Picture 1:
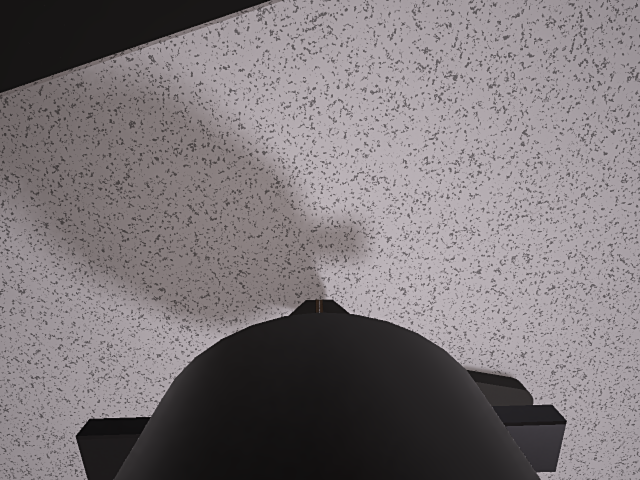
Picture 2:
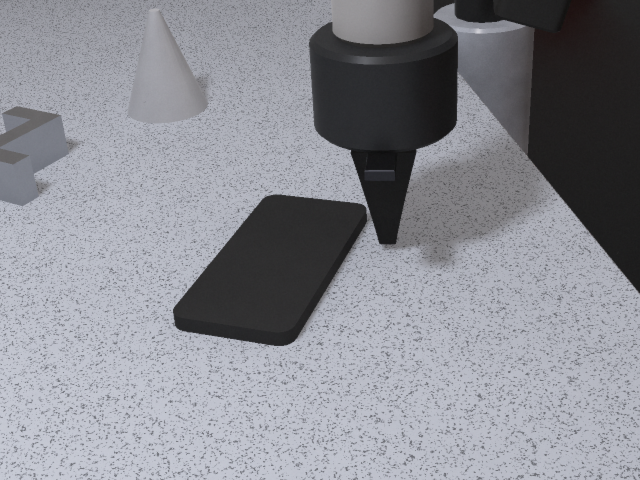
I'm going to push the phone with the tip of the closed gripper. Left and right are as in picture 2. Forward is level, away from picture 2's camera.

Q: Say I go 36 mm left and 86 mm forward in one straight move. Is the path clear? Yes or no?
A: No
